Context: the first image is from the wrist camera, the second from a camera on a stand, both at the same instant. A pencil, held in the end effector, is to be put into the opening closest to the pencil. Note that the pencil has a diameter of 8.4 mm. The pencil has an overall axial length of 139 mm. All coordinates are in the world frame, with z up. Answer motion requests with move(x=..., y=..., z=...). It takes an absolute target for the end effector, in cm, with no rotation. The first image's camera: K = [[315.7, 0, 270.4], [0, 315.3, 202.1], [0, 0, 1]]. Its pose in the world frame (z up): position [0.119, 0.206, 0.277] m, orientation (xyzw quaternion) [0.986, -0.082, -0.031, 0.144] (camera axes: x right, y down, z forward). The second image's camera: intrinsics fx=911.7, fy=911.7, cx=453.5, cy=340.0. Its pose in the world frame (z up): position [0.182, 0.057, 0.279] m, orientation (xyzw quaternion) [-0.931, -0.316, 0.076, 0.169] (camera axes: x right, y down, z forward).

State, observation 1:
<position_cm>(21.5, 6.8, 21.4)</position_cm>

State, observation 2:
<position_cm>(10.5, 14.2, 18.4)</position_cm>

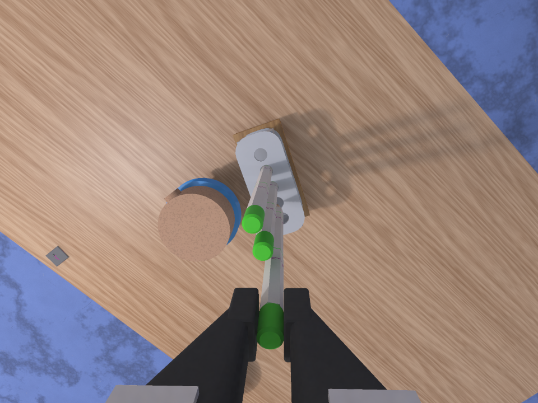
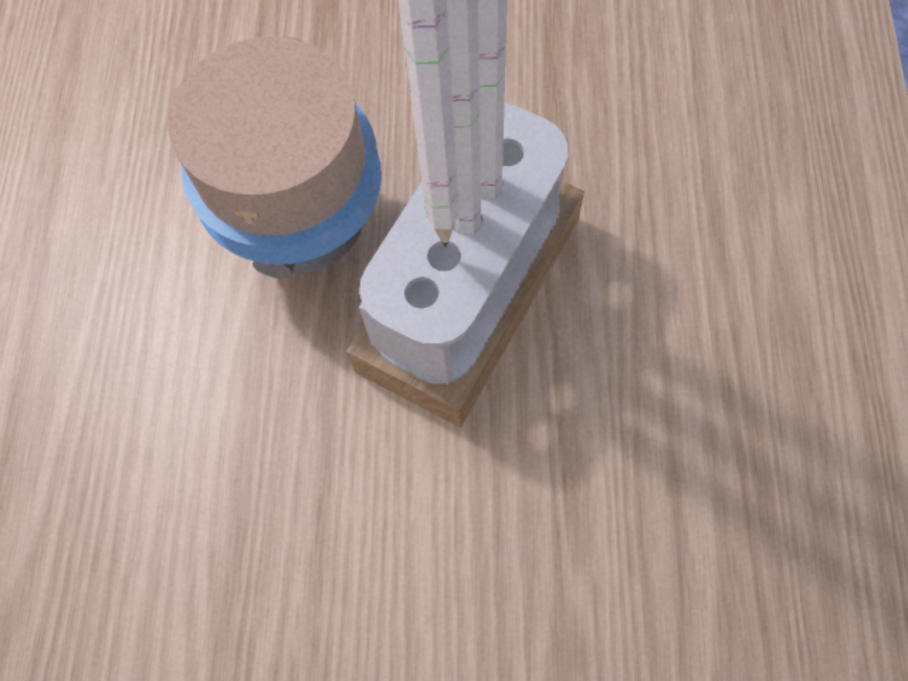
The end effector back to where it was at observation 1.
move(x=21.5, y=6.8, z=21.4)

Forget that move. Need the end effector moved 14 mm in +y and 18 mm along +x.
move(x=12.3, y=15.6, z=18.4)
